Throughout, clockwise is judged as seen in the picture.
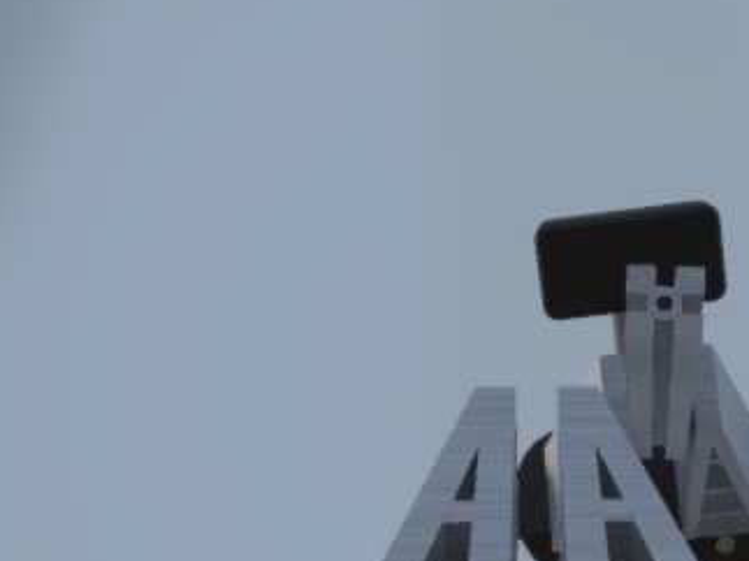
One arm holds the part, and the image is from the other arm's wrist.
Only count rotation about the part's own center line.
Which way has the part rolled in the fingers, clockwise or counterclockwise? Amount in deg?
Clockwise, 8.5 deg
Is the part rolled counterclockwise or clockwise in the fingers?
Clockwise
